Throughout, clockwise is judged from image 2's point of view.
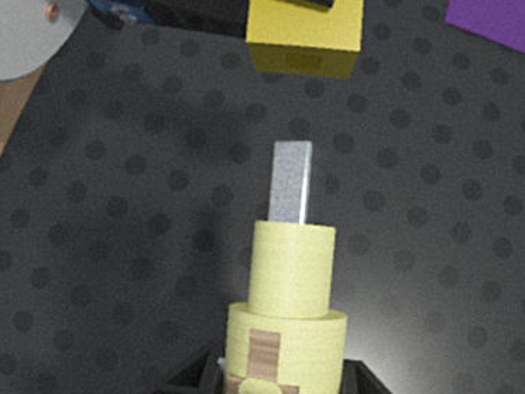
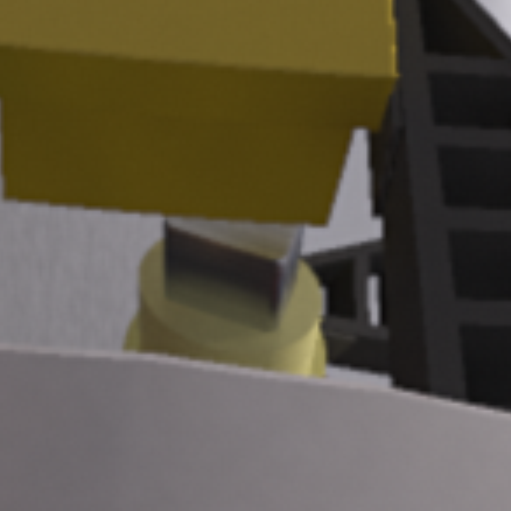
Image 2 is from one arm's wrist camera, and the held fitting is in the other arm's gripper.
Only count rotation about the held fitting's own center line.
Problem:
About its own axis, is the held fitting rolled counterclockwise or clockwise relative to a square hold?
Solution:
Clockwise
